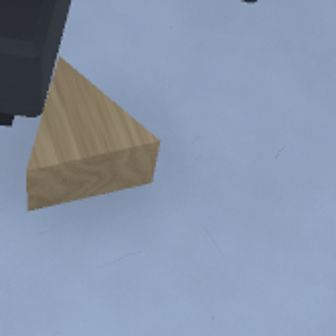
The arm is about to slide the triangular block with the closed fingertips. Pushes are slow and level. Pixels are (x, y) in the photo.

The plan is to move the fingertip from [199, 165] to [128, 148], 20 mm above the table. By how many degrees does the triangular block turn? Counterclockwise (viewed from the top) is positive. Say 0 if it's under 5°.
0

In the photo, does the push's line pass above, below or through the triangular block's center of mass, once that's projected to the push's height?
Through it

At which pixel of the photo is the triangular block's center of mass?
[80, 142]

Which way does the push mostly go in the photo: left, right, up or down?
left
